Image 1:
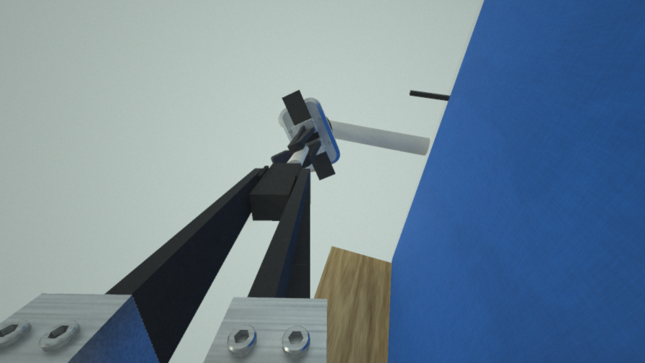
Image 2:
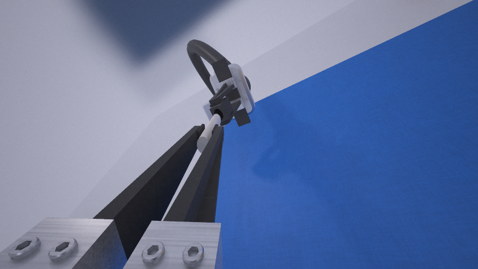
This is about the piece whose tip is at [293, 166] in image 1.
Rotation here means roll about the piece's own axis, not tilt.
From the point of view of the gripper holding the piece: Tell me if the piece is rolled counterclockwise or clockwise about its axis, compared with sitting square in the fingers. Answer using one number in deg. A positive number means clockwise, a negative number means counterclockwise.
0
